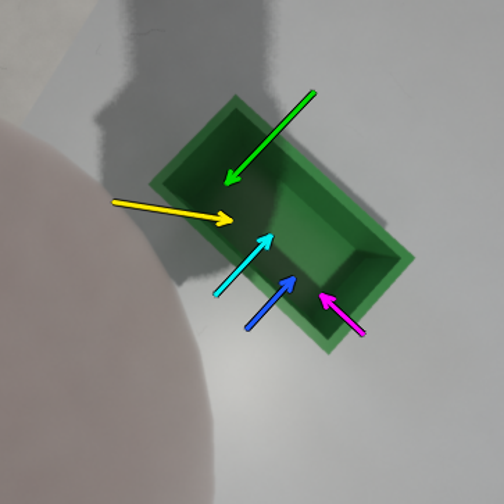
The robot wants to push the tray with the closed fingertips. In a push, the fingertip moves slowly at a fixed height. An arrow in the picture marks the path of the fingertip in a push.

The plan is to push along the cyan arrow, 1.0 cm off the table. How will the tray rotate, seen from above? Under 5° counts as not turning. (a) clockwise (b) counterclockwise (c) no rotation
c
